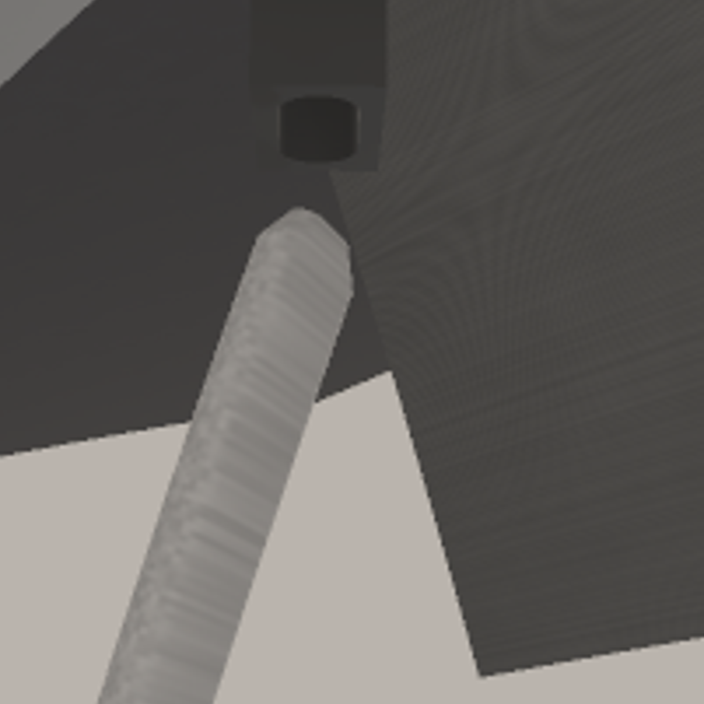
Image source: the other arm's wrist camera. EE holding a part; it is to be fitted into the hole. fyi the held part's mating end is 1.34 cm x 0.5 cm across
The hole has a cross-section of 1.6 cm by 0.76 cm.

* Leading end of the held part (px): (319, 227)
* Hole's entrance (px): (318, 131)
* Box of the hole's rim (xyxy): [275, 96, 360, 162]
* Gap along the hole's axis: 8 mm
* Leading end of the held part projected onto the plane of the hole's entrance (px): (320, 149)
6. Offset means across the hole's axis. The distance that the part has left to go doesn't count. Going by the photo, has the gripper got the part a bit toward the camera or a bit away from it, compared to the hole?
A bit away from the camera, 4 mm.
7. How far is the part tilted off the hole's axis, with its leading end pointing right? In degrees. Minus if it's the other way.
18
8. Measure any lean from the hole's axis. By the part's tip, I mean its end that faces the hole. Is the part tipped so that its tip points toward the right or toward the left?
Its tip points toward the right.
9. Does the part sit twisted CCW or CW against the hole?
It sits twisted 31° CCW.
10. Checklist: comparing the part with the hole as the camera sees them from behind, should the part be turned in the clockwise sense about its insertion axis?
Yes
